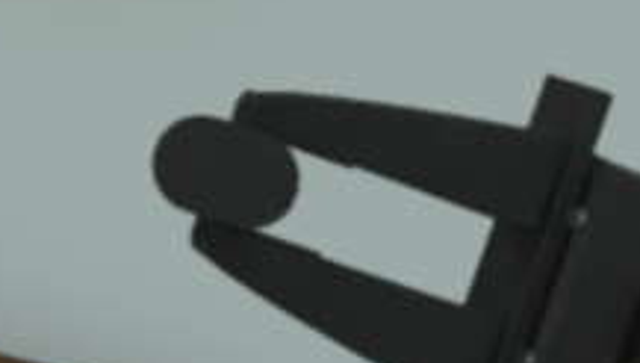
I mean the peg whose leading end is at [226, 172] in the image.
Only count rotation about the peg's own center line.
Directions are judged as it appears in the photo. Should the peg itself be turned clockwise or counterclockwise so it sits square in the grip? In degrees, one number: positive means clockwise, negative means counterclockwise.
3

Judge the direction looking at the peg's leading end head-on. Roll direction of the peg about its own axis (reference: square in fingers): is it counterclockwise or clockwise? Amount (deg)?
3° counterclockwise
